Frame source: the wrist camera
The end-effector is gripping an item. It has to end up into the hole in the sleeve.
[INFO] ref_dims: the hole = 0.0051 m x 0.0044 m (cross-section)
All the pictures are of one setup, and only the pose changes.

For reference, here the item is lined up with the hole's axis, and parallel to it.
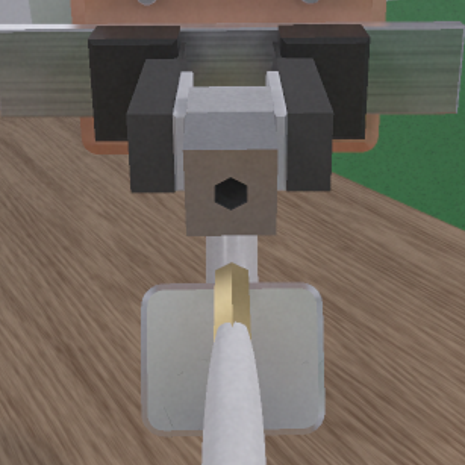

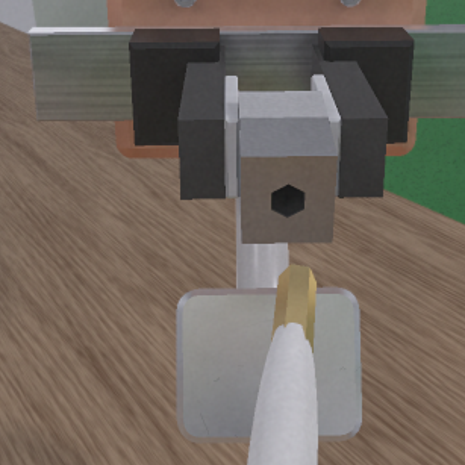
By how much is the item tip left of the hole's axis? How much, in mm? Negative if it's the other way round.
0
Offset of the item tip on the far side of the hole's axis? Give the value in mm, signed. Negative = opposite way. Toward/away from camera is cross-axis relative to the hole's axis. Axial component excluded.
0
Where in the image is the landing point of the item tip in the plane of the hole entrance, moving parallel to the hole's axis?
[288, 201]

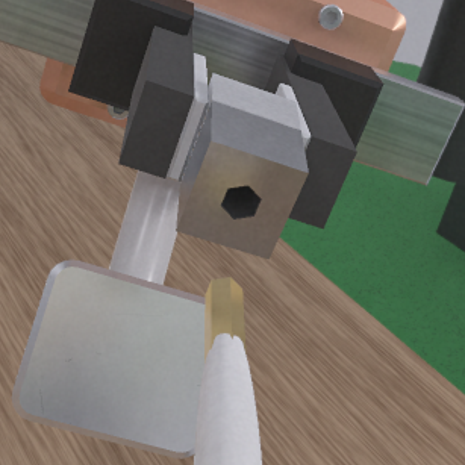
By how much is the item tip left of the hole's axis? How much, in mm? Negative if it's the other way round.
2
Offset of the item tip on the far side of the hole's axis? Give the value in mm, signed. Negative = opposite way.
7
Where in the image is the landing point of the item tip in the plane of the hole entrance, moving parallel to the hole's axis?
[223, 245]

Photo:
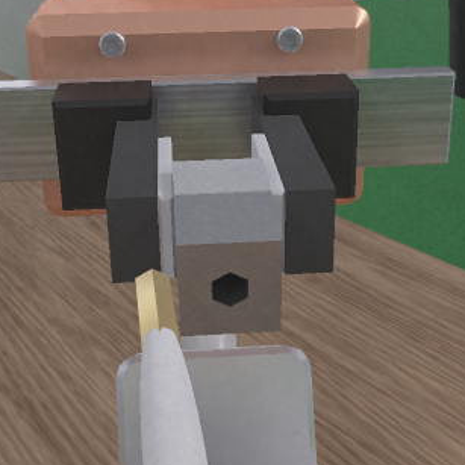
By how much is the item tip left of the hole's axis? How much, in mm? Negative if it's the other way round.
10
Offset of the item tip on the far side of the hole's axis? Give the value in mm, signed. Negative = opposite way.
-3
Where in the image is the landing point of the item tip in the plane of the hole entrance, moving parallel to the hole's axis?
[152, 272]

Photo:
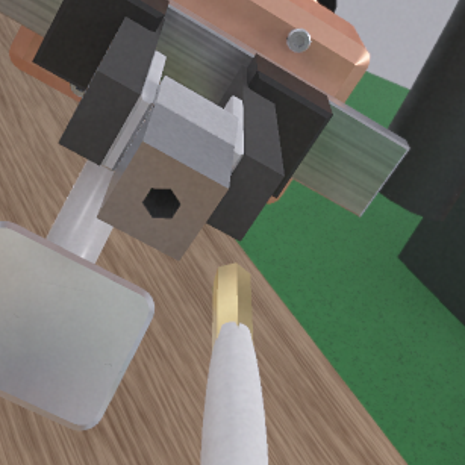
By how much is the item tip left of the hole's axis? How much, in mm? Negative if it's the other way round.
-11
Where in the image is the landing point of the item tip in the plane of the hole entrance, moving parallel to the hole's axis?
[239, 212]

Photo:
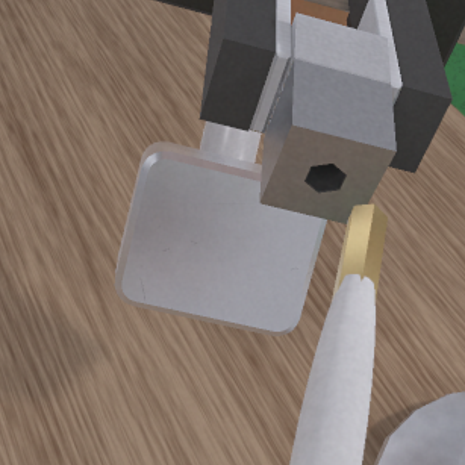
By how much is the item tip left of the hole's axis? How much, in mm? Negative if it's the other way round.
-5
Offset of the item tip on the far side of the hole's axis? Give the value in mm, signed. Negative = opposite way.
-3
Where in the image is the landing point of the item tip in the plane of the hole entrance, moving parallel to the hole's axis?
[365, 161]

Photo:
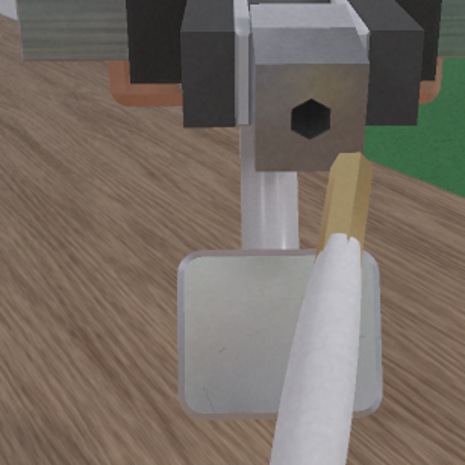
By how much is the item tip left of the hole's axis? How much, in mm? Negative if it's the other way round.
-3
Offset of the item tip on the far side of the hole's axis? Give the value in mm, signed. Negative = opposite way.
2
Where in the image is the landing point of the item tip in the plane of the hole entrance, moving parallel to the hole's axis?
[340, 125]

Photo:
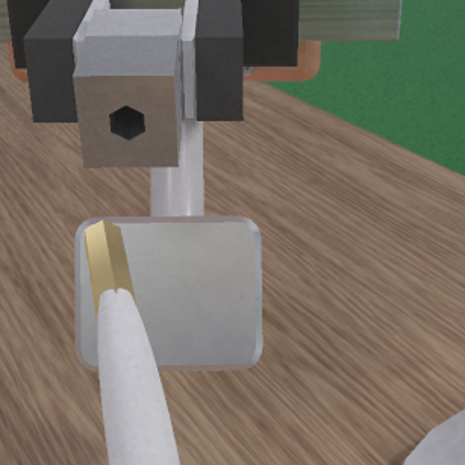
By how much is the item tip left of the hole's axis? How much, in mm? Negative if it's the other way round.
0
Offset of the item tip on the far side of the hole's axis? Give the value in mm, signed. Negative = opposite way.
3
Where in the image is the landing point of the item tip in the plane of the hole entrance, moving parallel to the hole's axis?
[120, 139]
